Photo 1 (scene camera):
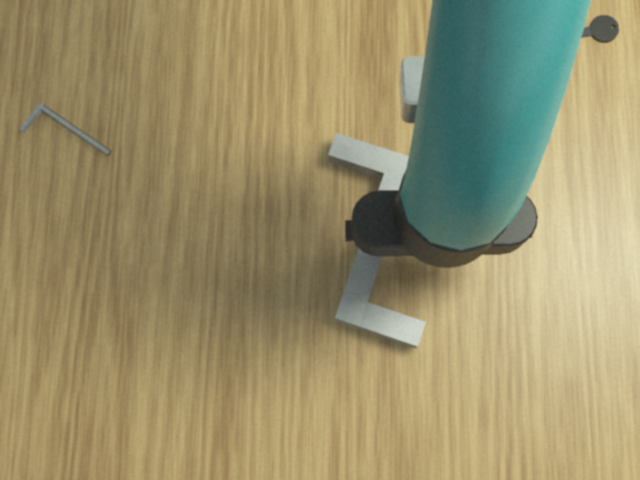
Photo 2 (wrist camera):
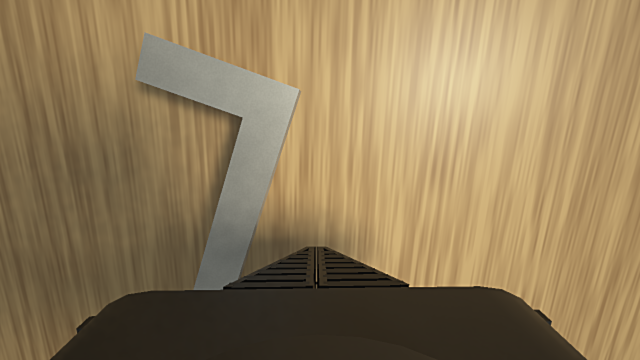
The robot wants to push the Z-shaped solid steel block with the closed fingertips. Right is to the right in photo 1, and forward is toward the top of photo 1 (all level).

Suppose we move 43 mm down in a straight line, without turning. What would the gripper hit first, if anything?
The table
